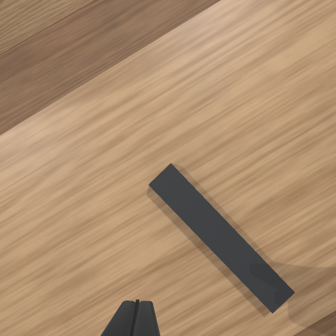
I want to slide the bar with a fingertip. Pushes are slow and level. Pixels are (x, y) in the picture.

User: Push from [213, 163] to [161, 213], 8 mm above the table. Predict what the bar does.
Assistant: It slides, and turns counterclockwise by about 25° (seen from above).
